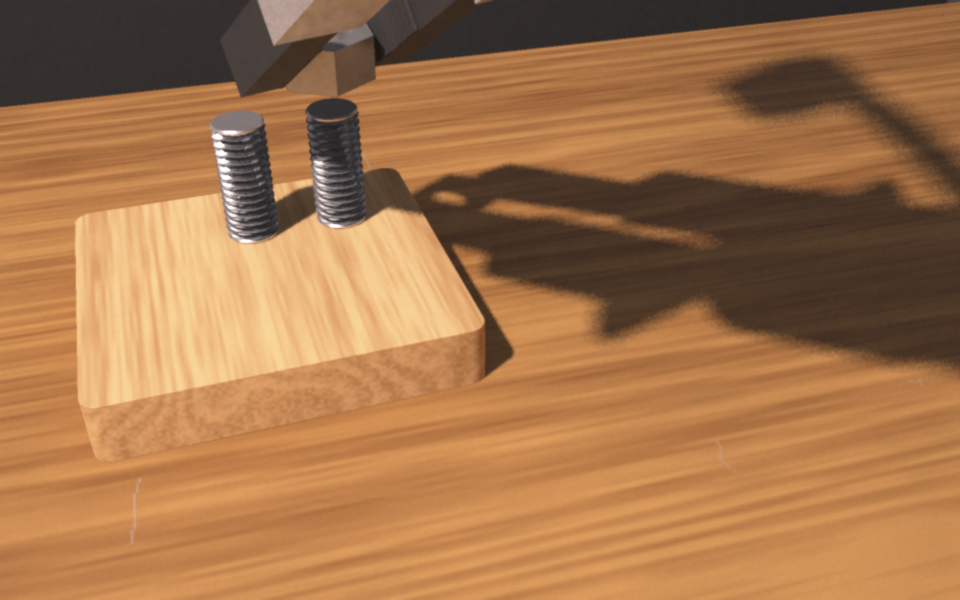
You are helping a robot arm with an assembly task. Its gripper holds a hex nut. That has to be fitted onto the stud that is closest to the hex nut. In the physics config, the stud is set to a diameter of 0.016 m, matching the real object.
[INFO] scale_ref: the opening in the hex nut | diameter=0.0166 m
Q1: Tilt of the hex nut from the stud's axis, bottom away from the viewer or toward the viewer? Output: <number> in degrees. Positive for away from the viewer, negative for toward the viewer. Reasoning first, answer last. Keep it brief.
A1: Bottom at (326, 74)
10 mm back along its center line: (323, 42)
If it were straight, that would be at (323, 41)
The difference has a component of 0.9 px toward the viewer
At about 1.24 px/mm, that's 0.9 / 1.24 = 0.7 mm
Its top leans asin(0.7 / 10) = 4° that way, so its bottom points away from the viewer
=> +4
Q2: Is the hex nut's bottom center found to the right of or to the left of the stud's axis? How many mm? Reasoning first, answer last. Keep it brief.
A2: Bottom at (326, 74), stud at (331, 107)
Gap along the axis ≈ 10.6 mm
Pushed straight on, it lands at (330, 108)
Its miss has a component of 1.6 px to the left
Scale that way ≈ 3.41 px/mm
Offset = 1.6 / 3.41 = 0.5 mm
=> left, 0.5 mm
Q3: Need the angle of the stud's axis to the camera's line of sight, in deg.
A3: 67°
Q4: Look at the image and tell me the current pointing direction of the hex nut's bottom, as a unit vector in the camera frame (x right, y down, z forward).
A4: [-0.01, 0.78, 0.62]
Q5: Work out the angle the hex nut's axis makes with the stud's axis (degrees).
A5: 4°
